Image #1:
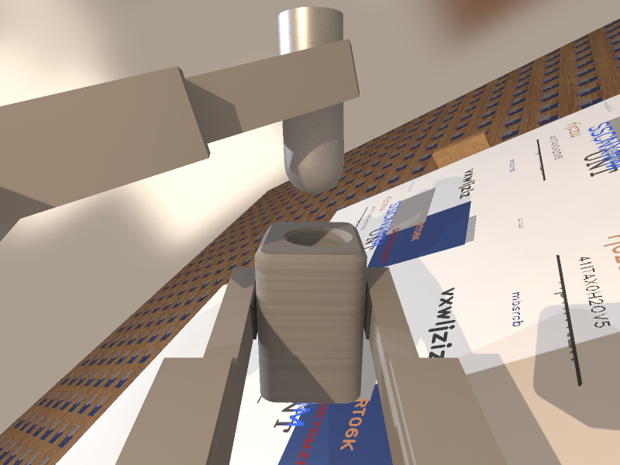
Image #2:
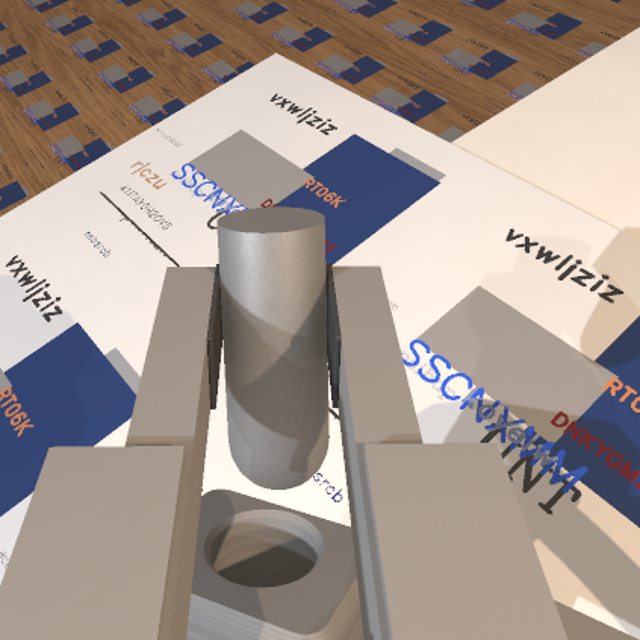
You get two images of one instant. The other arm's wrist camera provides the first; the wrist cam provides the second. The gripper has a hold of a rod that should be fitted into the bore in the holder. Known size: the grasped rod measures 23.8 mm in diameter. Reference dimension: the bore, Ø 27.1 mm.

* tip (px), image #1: x=314, y=192
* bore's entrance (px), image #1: x=318, y=236
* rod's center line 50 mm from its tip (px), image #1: x=311, y=59
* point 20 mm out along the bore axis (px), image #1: x=318, y=190
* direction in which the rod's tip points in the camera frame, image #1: [0.03, 0.96, 0.27]
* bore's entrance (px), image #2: x=264, y=545
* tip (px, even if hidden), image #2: x=280, y=480
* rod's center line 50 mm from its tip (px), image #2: x=273, y=280
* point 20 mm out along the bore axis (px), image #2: x=263, y=471
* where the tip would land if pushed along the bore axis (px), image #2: x=280, y=555
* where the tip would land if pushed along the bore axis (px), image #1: x=314, y=239
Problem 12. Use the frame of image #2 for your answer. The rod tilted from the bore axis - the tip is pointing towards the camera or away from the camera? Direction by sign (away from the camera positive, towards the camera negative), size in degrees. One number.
1.0
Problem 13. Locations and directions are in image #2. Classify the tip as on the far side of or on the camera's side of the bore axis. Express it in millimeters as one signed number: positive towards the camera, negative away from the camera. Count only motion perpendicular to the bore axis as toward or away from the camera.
3.9
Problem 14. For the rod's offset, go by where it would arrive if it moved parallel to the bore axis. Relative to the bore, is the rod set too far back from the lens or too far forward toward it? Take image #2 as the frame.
Too far forward toward the lens, 3.9 mm.
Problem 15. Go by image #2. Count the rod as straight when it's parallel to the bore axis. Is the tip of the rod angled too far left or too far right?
Too far right
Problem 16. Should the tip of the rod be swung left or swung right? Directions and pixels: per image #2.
It should be swung left.
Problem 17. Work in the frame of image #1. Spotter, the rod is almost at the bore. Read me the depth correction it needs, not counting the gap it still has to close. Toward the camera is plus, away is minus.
-5.5 mm
